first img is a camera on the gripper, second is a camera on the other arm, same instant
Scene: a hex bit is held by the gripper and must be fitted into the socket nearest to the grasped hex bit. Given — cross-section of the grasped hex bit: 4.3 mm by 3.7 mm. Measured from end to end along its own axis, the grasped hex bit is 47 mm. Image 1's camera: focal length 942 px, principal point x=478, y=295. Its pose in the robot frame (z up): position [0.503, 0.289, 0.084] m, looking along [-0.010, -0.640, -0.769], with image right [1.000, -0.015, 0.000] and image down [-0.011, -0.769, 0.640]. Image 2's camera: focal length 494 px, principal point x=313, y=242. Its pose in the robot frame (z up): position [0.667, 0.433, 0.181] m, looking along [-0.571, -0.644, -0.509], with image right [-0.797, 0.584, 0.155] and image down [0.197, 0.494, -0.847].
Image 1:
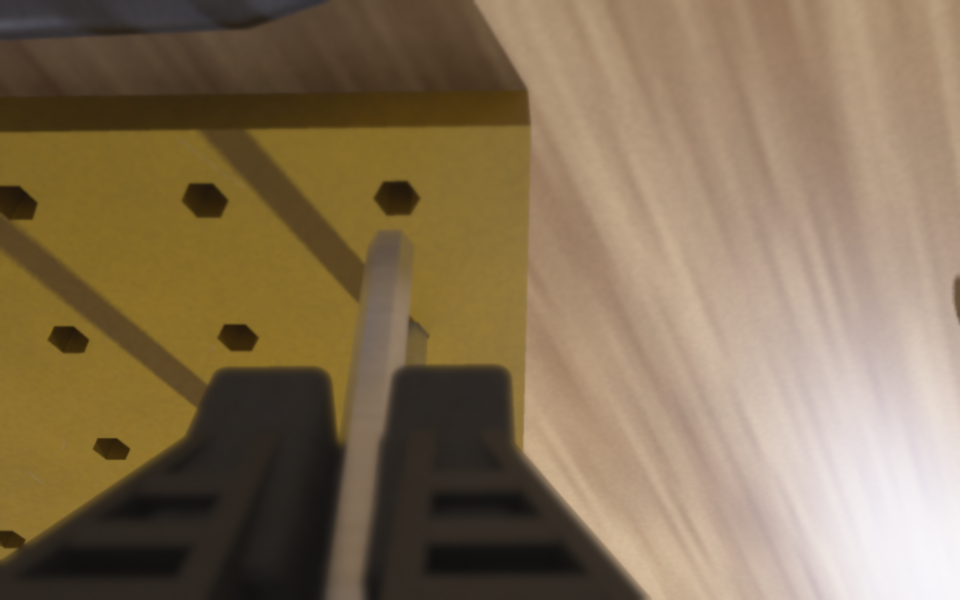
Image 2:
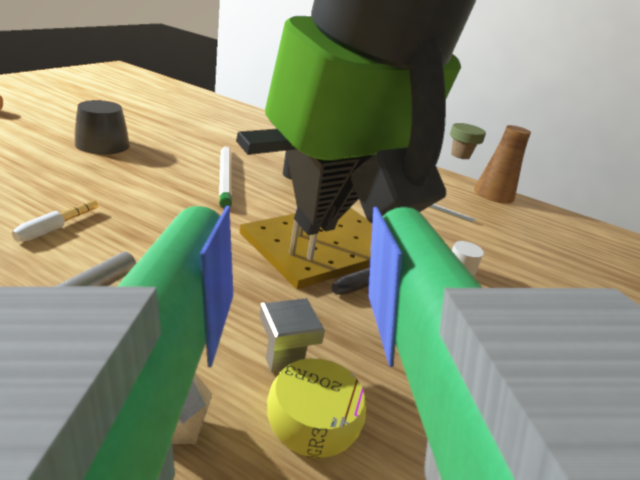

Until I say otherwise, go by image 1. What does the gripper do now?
It's lined up and straight, so slide it straight in.
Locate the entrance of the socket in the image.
x=396, y=198
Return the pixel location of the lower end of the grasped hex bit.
x=391, y=244
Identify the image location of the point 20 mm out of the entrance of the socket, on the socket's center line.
x=380, y=335
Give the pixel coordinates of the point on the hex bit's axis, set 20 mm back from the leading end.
x=372, y=403
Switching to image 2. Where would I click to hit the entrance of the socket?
x=307, y=268
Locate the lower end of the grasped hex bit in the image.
x=309, y=258
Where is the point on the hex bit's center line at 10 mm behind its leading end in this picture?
x=312, y=245
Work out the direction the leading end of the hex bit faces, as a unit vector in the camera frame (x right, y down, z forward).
[-0.16, 0.85, 0.51]
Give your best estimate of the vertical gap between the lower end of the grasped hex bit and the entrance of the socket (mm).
7.5 mm
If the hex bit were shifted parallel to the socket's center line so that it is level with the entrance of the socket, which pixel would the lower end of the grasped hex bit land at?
x=307, y=268
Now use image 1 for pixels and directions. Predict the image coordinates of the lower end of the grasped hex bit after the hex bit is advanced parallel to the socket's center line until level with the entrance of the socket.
x=396, y=198
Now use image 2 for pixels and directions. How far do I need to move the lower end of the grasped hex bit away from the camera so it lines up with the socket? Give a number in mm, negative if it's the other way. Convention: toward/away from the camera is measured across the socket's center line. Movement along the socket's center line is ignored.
0.0
